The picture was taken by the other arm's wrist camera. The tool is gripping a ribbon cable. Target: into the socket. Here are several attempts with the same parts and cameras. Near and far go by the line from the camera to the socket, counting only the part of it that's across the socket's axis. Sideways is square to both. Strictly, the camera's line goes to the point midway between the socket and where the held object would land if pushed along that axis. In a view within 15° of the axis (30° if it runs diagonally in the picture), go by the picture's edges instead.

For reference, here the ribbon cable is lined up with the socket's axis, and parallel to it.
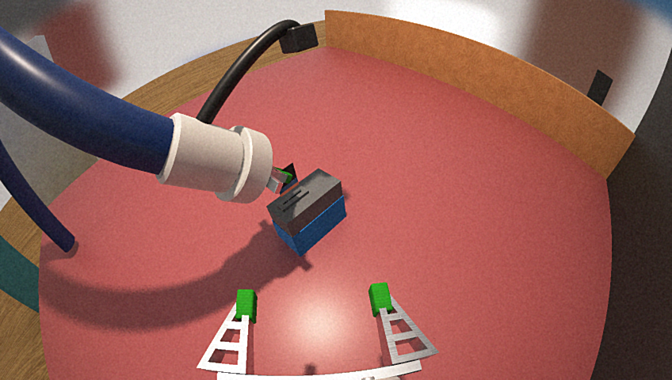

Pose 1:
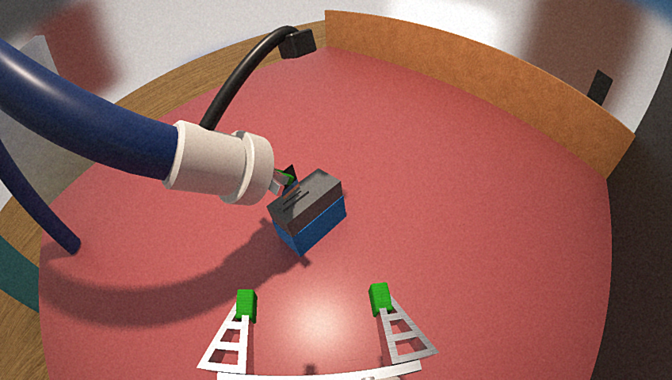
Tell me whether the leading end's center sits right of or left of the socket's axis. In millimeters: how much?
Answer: Right, 1.3 mm

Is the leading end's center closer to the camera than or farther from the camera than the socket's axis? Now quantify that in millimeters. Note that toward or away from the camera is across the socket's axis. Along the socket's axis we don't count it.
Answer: Farther, 2.7 mm

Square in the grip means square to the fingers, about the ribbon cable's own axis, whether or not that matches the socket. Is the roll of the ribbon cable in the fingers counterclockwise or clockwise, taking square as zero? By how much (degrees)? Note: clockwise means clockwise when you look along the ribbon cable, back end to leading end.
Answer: Counterclockwise, 8°

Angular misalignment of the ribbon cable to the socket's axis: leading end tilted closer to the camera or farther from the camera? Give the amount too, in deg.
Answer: Closer, 6°

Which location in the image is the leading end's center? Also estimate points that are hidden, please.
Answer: (291, 192)

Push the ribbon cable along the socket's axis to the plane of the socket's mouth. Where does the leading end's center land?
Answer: (292, 195)

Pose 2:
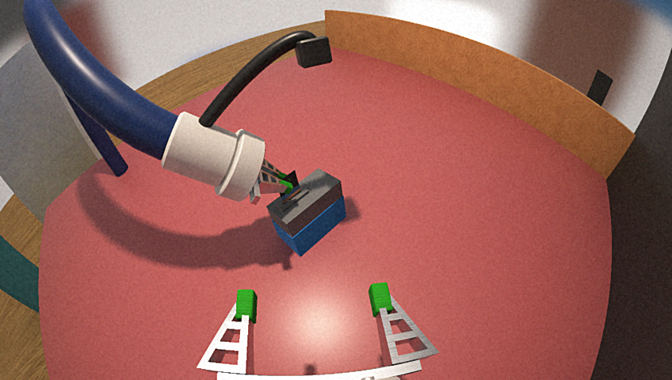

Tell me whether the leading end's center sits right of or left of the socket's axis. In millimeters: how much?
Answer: 0.0 mm

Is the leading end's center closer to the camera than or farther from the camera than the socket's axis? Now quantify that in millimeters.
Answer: 0.0 mm

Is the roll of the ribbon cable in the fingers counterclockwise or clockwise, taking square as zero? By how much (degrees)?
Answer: Counterclockwise, 26°

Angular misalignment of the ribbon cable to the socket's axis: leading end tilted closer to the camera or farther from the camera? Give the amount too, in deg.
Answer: 0°

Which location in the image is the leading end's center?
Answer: (292, 196)

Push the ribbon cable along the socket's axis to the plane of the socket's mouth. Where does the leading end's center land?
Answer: (292, 197)

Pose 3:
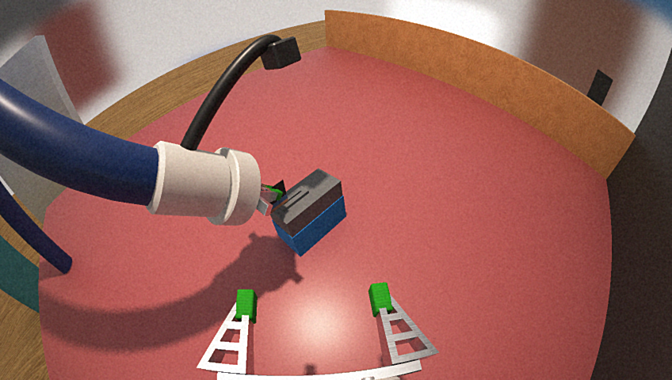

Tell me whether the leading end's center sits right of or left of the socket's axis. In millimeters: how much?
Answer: Left, 17.6 mm

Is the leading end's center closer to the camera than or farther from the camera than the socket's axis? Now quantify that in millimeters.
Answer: Closer, 9.4 mm

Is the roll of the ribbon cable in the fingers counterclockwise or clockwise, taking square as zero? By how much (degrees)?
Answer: 0°

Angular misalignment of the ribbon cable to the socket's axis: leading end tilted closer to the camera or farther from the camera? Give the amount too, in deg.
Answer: 0°

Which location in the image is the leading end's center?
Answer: (279, 206)

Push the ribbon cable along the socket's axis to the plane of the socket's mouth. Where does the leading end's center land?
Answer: (279, 208)

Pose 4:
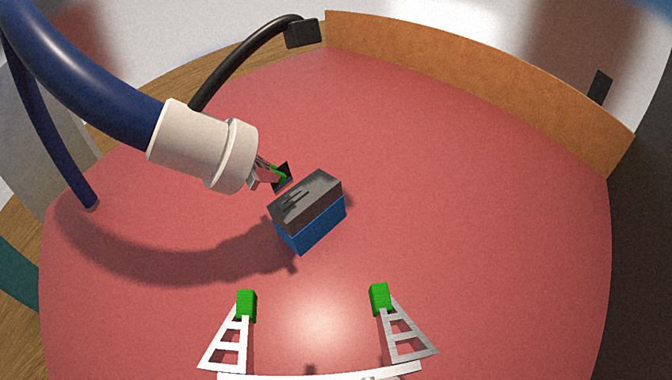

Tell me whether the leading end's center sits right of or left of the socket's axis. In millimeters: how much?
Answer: Left, 4.9 mm

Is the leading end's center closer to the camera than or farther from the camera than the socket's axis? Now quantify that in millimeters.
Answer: Closer, 2.2 mm

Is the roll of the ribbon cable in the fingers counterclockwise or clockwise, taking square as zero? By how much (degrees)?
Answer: Counterclockwise, 15°

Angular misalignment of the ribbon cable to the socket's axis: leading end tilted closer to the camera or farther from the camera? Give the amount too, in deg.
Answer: Farther, 4°

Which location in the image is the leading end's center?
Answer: (284, 188)

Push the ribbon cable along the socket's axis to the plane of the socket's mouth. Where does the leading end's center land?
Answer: (288, 200)

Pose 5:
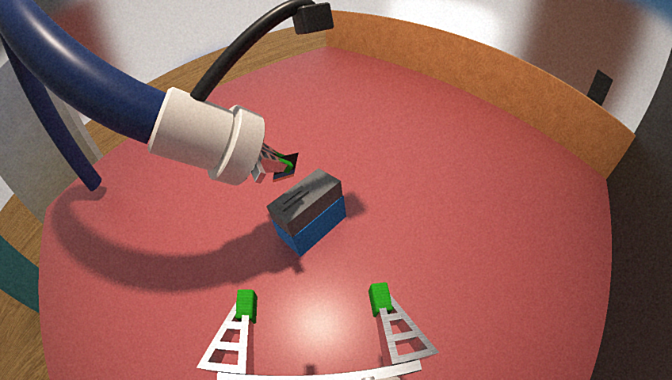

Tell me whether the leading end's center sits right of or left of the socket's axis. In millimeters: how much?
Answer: Left, 3.0 mm

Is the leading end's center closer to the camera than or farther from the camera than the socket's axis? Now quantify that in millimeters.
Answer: Closer, 1.6 mm

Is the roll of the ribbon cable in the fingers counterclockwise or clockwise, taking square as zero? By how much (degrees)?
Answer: Counterclockwise, 13°

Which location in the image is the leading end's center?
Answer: (283, 179)

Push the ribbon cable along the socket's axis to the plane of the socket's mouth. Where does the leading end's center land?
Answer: (290, 199)

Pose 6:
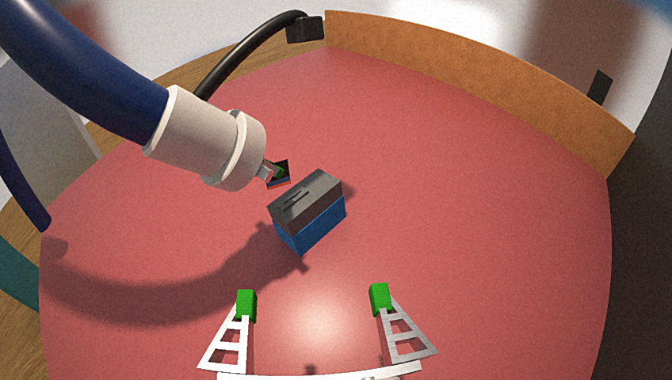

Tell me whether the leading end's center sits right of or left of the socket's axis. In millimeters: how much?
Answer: Left, 9.7 mm

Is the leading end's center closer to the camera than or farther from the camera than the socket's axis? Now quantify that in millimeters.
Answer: Closer, 4.0 mm

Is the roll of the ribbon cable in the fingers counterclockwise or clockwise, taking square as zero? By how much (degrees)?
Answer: Clockwise, 20°

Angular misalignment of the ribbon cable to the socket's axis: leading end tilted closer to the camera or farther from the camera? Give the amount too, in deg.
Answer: Closer, 1°

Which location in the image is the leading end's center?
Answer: (279, 186)

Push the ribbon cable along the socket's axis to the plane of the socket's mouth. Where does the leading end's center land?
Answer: (285, 202)

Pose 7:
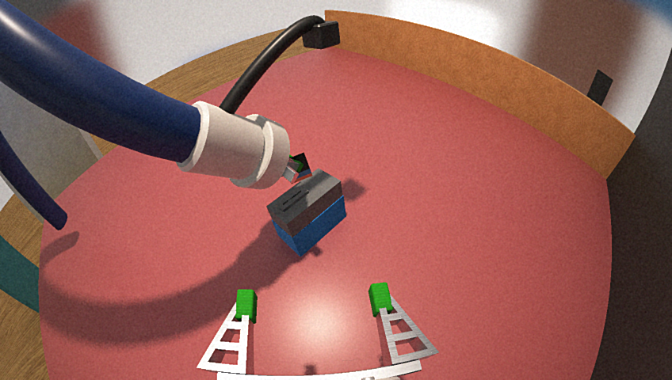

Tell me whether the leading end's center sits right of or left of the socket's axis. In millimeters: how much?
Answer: Right, 16.8 mm

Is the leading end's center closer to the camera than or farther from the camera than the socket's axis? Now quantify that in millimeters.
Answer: Farther, 10.6 mm

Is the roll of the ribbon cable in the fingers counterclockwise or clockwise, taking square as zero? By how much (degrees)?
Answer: Clockwise, 27°

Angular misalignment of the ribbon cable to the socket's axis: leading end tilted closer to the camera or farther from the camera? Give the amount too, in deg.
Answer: Closer, 11°

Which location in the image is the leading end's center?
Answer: (302, 179)

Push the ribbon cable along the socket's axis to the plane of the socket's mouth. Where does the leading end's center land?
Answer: (304, 187)
